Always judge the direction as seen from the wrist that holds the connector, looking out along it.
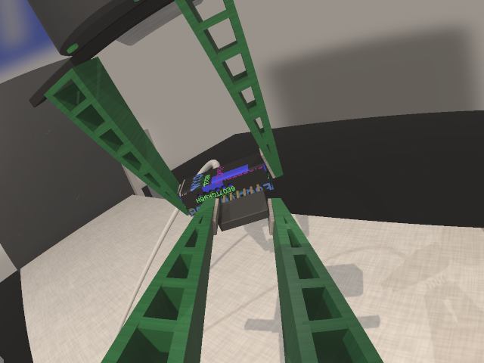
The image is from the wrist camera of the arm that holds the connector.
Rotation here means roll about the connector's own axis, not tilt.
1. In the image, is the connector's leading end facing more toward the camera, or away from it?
away
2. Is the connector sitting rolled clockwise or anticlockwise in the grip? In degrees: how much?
19° anticlockwise
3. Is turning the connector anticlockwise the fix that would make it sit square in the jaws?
no
